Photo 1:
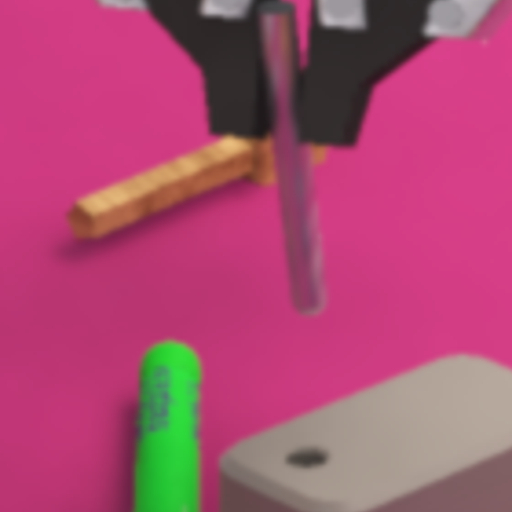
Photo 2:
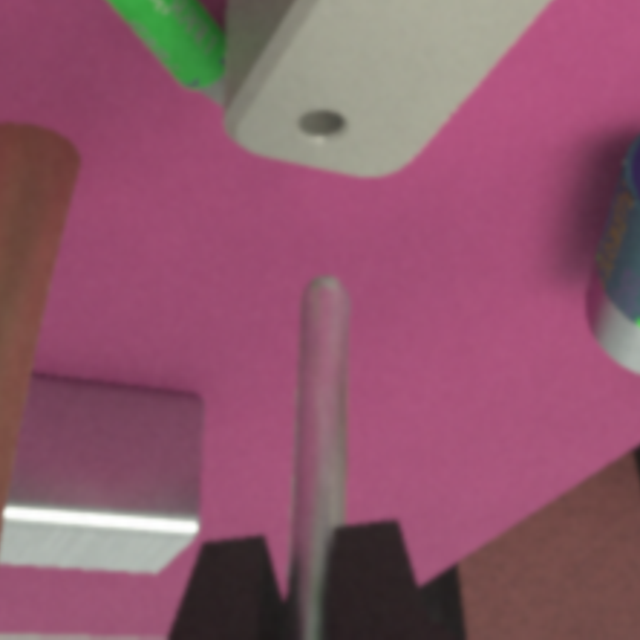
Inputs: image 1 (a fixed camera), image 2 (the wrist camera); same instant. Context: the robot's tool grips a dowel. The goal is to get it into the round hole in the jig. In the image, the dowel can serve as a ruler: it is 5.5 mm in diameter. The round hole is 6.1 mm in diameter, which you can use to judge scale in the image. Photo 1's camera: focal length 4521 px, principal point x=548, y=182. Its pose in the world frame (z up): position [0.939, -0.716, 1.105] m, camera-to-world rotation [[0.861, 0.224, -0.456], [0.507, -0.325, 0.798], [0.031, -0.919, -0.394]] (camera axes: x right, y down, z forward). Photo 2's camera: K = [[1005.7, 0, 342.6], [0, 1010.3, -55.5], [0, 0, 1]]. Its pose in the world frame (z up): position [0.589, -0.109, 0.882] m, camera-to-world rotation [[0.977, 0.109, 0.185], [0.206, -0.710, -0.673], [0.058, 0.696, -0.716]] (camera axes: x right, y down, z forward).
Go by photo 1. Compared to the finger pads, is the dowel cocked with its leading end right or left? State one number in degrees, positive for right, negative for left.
5
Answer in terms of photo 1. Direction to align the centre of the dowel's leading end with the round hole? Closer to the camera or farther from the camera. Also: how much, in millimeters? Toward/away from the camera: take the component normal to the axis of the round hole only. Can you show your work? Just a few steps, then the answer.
Photo 1: leading end at x=310, y=313, round hole at x=305, y=456
Photo 2: leading end at x=326, y=277, round hole at x=321, y=126
Let g be the gap along the axis, d the offset away from photo 1's camera, and s the offset to the right in photo 1
s ≈ 0.5 mm
In photo 1 it looks 20.9 mm out along the axis: 0.89 g + 0.45 d = 20.9
In photo 2 it looks 16.8 mm out along the axis: 0.81 g - 0.55 d - 0.2 s = 16.8
Solving: g = 22.4 mm, d = 2.2 mm
Answer: closer, 2.2 mm
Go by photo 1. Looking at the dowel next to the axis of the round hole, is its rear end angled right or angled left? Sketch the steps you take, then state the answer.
Leading end at x=310, y=313
30 mm back along its center line: x=289, y=129
If it were straight, that would be at x=312, y=123
The difference has a component of 22.7 px left
At about 6.99 px/mm, that's 22.7 / 6.99 = 3.2 mm
Its rear end leans asin(3.2 / 30) = 6° that way, so its leading end points right
Answer: left
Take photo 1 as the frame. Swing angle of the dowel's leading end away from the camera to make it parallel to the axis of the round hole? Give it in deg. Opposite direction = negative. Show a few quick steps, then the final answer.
If it were straight, the dowel would be seen about 65° from end-on
It's seen about 62° from end-on
Its rear end leans 65 - 62 = 3° closer to the camera, so its leading end points farther from the camera
Answer: -3
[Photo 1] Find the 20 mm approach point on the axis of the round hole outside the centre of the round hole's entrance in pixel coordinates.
x=307, y=333
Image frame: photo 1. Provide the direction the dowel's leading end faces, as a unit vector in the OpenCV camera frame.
[0.07, 0.89, 0.45]
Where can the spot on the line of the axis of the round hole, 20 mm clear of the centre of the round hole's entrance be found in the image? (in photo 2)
x=328, y=268
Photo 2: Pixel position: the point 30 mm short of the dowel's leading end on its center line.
x=315, y=589
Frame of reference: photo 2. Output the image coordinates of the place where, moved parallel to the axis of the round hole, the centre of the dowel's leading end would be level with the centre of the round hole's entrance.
x=318, y=116
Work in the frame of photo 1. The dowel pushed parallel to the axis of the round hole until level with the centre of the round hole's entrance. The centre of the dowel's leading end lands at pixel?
x=309, y=449
